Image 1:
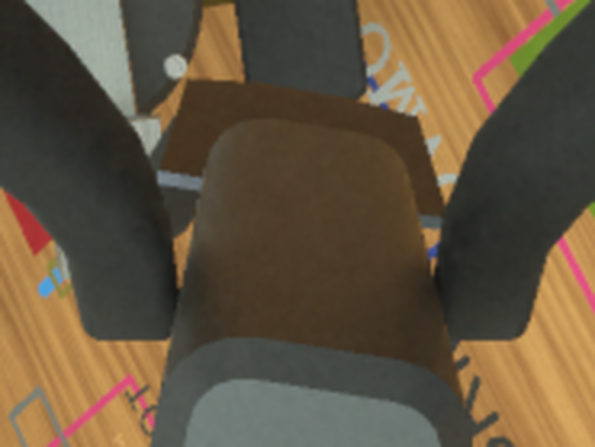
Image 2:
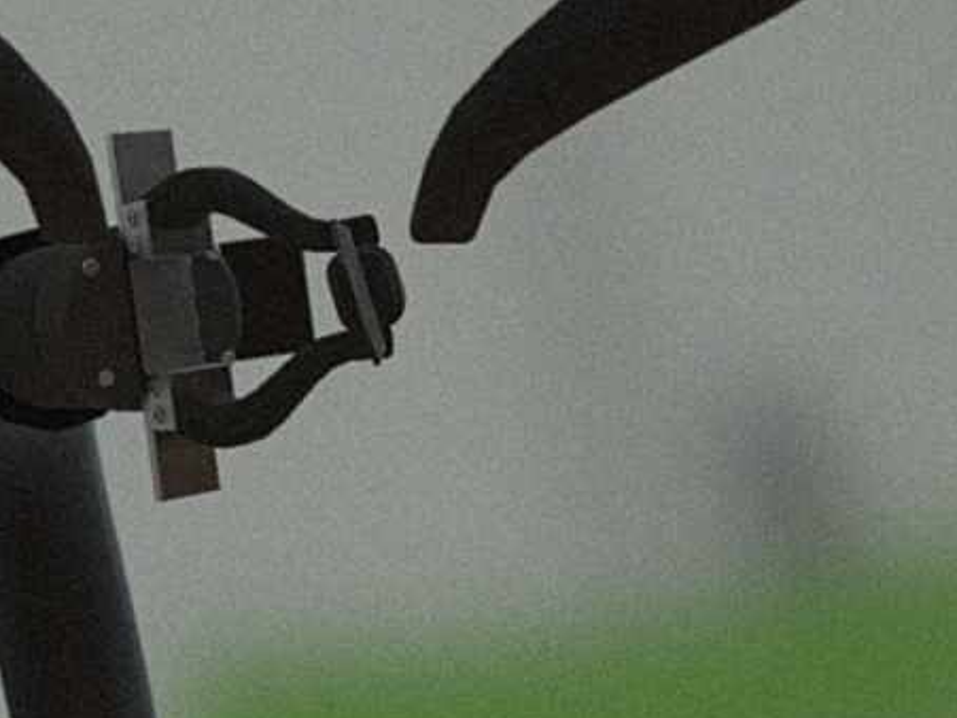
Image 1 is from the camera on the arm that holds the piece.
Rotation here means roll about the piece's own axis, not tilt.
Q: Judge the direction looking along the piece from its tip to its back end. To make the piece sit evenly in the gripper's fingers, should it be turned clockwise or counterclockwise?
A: clockwise
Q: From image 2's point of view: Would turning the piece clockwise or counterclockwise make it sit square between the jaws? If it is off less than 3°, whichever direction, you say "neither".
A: clockwise
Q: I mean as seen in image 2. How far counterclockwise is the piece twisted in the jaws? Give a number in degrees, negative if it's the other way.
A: 10
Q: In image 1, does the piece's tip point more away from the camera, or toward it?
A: away
